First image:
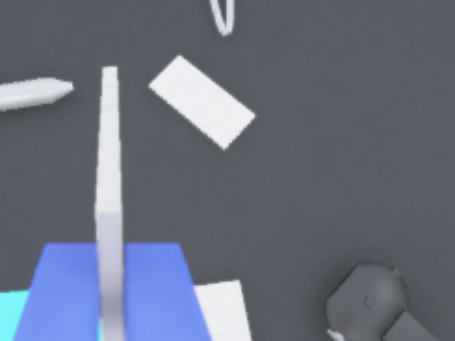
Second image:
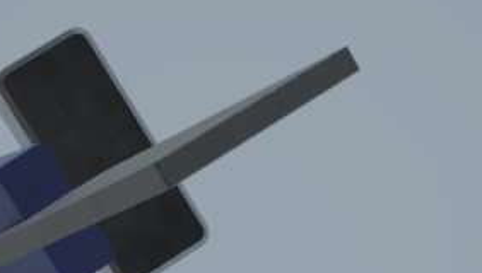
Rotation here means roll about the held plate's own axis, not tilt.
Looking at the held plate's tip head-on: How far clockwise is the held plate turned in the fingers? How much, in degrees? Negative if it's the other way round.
+2
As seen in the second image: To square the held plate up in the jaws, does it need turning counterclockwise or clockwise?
Counterclockwise
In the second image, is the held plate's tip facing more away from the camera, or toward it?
Toward
